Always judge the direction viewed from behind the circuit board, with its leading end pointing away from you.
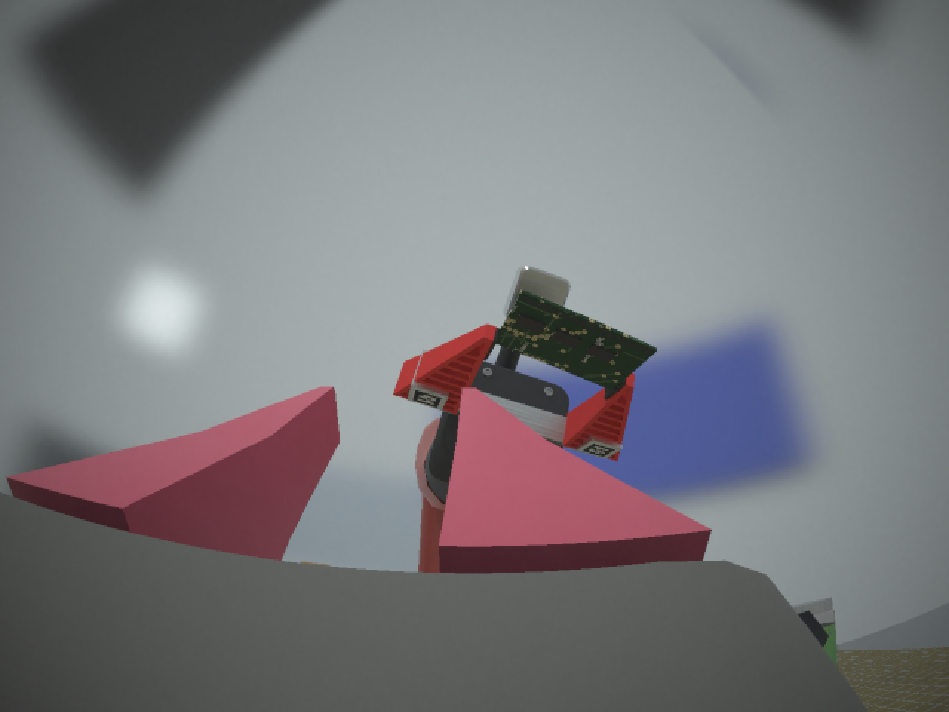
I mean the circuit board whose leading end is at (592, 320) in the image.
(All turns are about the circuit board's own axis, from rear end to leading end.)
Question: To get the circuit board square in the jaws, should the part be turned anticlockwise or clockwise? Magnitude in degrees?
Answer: 4° clockwise
